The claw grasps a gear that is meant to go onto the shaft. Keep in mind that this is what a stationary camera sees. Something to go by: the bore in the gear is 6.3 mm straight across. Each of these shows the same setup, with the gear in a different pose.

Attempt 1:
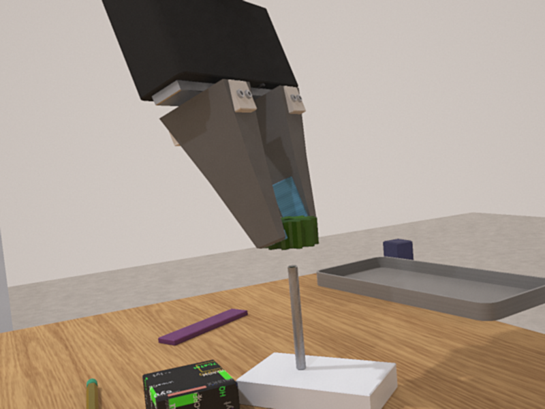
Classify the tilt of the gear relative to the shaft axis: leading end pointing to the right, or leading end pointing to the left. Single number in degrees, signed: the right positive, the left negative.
-1

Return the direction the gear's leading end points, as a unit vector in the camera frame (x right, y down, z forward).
[0.08, 0.99, 0.08]

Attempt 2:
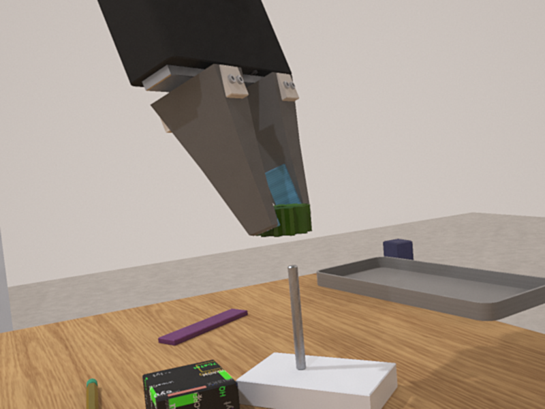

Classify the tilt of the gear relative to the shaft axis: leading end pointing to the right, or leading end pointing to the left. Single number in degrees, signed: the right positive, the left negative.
0

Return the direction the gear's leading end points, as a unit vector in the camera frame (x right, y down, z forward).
[0.08, 0.99, 0.08]

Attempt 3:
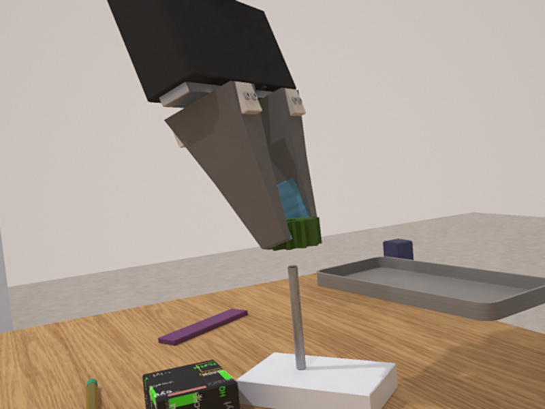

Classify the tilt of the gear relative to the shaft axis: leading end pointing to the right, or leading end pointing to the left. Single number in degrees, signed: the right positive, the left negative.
1

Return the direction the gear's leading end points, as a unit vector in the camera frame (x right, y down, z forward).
[0.11, 0.99, 0.05]

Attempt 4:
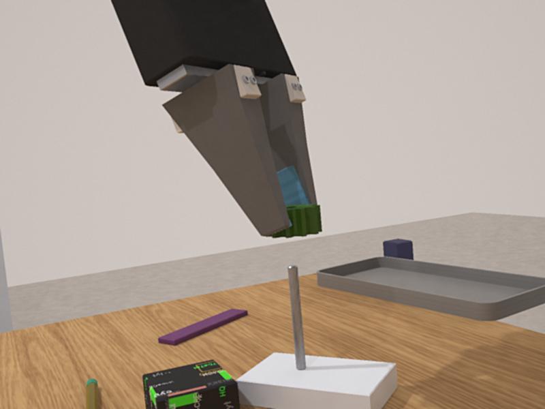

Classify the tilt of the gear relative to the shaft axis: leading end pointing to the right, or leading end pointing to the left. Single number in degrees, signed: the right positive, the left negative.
0

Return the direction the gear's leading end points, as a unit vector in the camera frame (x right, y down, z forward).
[0.09, 0.99, 0.09]

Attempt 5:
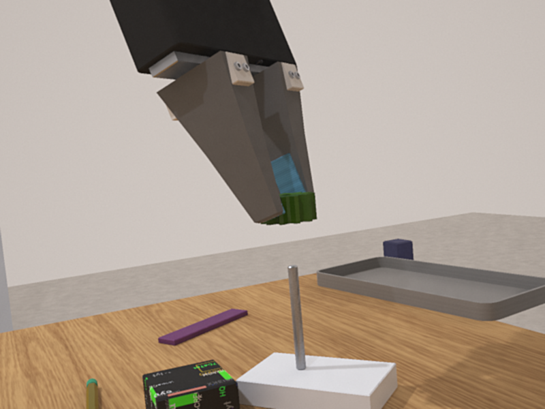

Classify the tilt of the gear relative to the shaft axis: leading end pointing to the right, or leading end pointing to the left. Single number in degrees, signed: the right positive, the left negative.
0

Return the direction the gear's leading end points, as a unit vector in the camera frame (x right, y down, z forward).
[0.09, 0.99, 0.09]

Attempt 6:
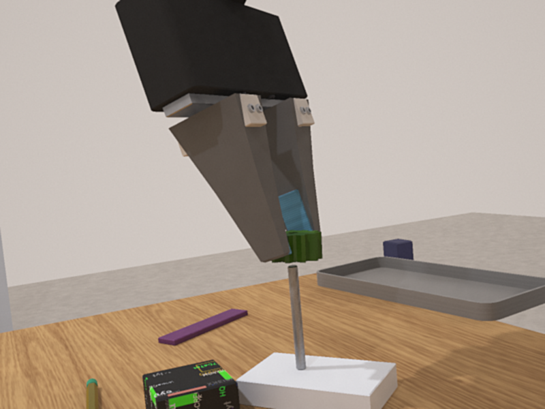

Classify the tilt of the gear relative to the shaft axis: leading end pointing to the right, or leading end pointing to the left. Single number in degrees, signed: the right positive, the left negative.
-3

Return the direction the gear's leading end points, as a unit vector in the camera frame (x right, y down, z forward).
[0.04, 1.00, 0.05]

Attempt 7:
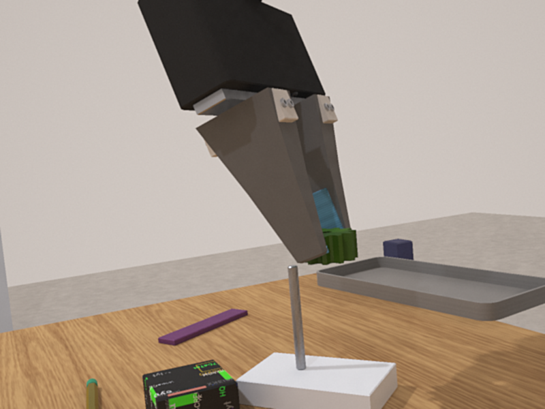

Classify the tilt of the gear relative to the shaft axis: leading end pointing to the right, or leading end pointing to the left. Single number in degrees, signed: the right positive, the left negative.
0

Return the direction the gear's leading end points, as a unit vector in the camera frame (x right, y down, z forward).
[0.09, 0.99, 0.09]
